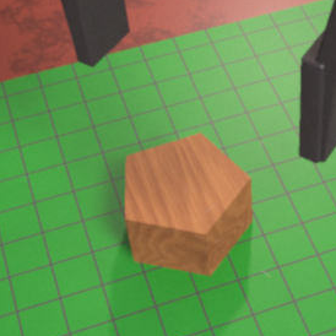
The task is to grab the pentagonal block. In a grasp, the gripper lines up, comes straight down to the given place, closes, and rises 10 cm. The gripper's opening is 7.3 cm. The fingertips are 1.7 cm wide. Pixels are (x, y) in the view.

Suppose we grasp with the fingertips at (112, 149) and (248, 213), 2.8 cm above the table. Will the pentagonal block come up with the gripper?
Yes
